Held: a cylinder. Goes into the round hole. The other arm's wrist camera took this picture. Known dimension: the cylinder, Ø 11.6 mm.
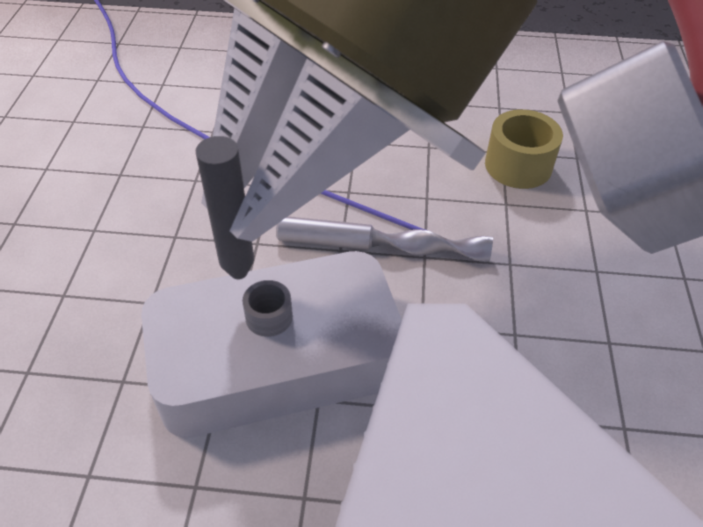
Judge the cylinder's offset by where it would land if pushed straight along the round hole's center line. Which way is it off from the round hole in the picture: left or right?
Left
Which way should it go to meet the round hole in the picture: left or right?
Right
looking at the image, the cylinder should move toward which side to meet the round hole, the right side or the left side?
the right side
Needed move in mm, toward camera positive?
10.9 mm
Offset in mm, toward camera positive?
-10.9 mm
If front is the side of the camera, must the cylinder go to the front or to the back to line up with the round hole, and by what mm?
To the front, 10.9 mm.
